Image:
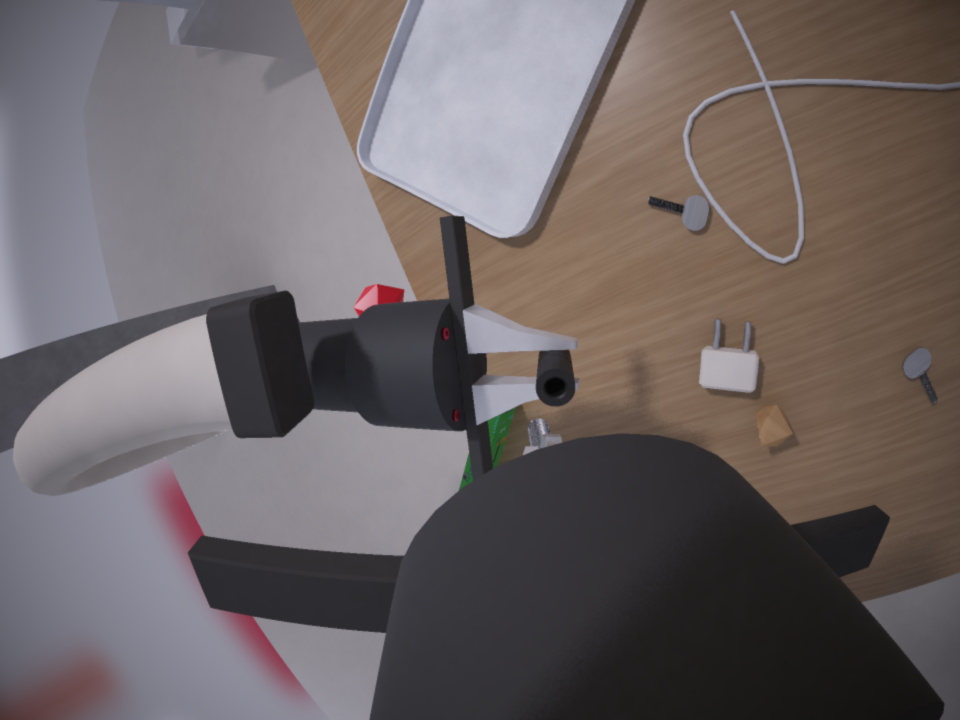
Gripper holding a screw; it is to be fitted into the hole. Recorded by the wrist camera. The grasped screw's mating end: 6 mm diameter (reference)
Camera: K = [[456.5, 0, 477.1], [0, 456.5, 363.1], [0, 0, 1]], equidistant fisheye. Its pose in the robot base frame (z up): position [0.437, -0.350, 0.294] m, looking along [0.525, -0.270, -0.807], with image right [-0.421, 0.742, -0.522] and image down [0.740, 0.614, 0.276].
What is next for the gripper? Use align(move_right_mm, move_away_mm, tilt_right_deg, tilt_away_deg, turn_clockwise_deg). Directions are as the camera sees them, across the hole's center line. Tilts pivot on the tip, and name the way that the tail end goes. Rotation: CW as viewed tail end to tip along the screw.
align(5.1, -2.8, -7, 1, 0)
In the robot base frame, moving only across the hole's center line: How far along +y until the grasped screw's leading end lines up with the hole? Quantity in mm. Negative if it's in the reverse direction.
2.5
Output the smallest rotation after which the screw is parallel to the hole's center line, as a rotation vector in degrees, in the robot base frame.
[5, 4, 0]
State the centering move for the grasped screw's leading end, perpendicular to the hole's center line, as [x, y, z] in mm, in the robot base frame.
[-4.8, 2.5, -2.0]
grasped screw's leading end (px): (538, 427)
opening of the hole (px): (555, 387)
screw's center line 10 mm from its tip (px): (541, 442)
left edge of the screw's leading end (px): (527, 427)
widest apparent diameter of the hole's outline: 20 px
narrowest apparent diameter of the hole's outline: 19 px
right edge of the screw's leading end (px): (548, 427)
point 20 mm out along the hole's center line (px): (556, 410)
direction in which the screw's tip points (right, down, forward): [0.04, -0.27, 0.96]
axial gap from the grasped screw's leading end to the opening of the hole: 26.6 mm
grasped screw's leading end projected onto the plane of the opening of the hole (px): (540, 395)
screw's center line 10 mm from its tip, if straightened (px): (536, 442)
